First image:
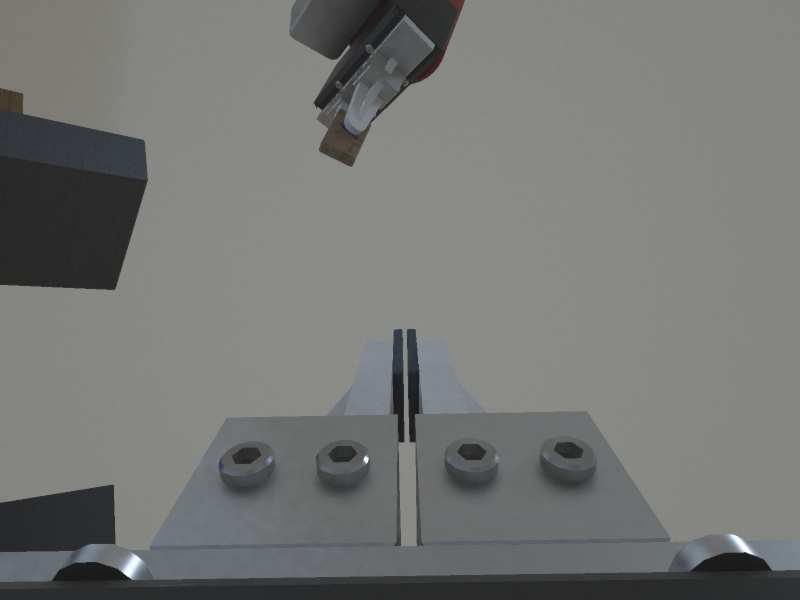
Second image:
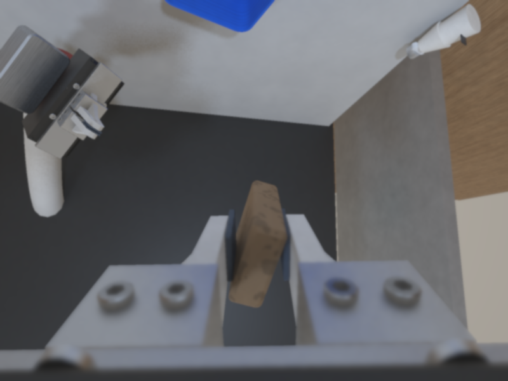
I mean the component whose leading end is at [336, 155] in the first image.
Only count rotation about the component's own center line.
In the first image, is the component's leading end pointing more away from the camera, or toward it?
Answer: Toward
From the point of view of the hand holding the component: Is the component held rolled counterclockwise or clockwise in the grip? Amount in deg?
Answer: Clockwise, 18°
